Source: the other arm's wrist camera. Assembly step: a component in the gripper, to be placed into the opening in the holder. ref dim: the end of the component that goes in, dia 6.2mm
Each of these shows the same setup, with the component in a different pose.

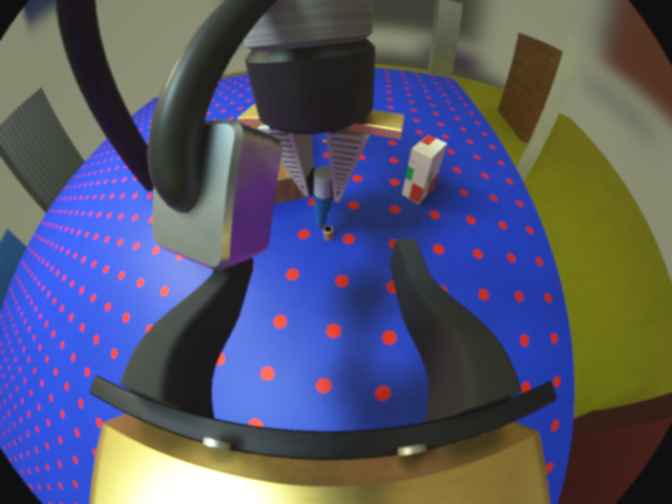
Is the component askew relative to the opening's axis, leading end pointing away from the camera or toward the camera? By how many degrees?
5 degrees away
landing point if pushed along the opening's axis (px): (321, 227)

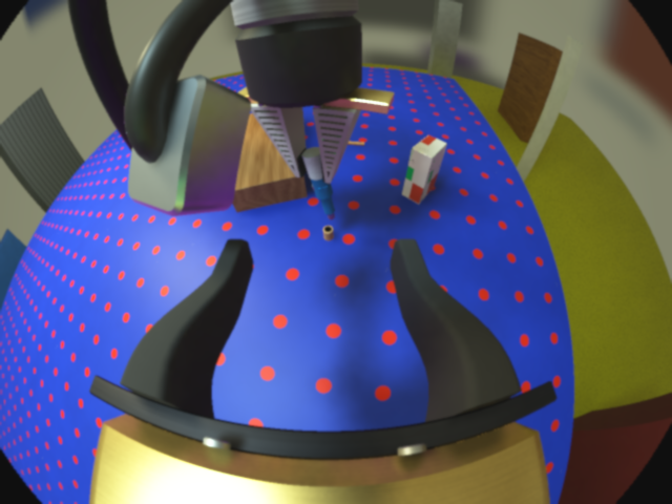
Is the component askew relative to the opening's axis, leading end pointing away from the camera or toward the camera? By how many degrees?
5 degrees toward
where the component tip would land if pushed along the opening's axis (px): (332, 226)

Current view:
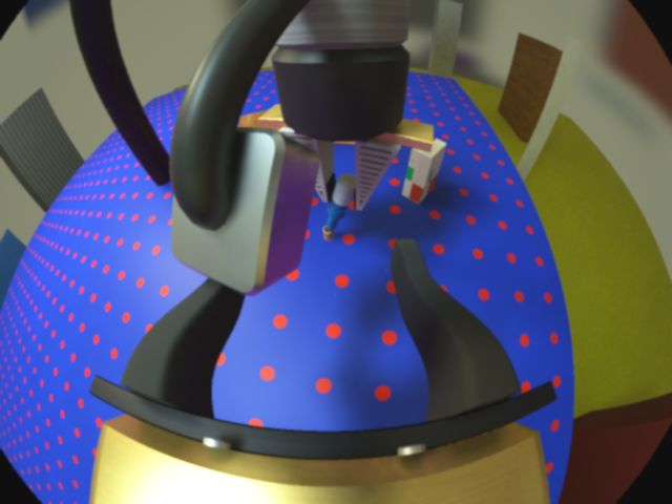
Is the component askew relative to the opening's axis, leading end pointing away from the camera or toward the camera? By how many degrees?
9 degrees away
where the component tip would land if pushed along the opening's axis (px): (329, 230)

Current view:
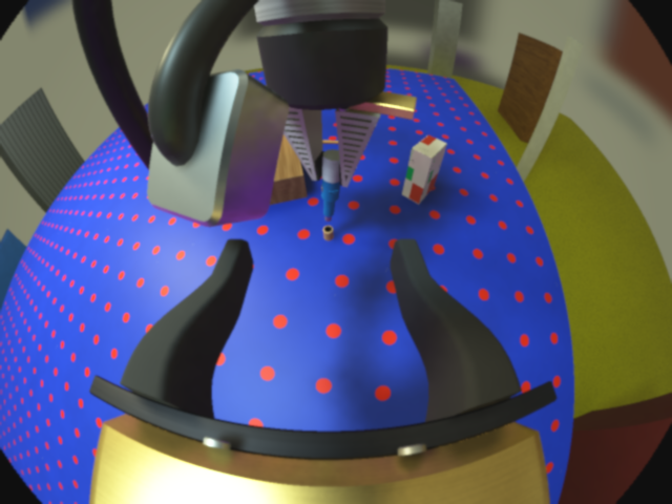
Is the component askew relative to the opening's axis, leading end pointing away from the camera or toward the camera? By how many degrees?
1 degree toward
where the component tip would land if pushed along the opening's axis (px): (328, 227)

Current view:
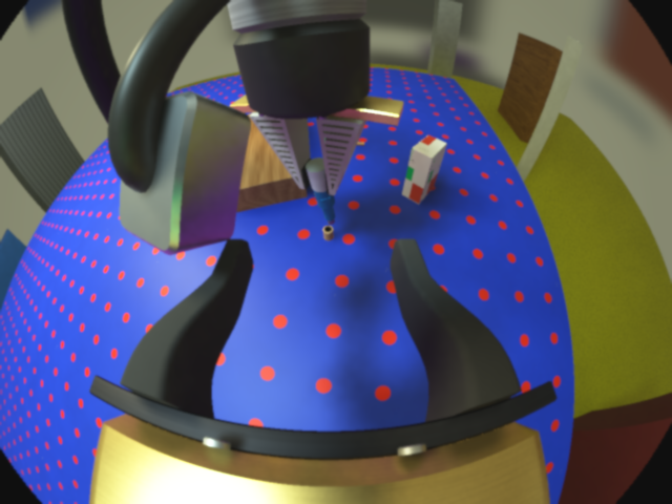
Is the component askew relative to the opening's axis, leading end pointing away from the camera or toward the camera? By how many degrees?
4 degrees away
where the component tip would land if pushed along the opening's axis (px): (332, 230)

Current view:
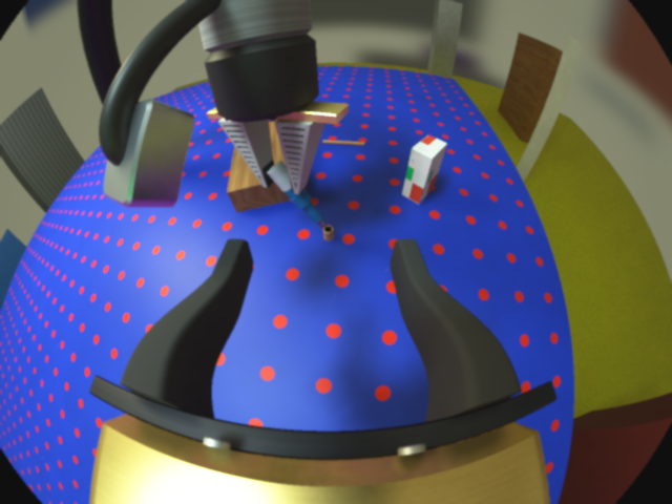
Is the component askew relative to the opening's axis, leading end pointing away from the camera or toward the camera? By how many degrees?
17 degrees toward
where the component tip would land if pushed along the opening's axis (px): (324, 232)
